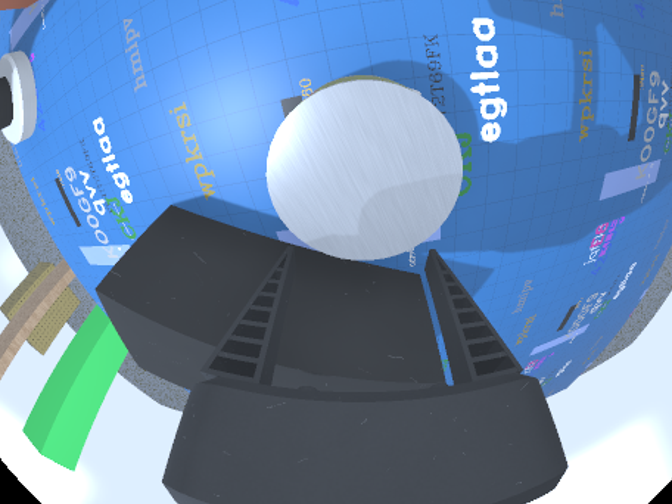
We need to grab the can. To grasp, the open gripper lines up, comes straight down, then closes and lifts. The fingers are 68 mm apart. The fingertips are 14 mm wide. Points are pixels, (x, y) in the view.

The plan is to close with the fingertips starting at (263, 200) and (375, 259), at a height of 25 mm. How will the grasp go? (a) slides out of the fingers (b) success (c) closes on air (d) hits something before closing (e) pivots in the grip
a
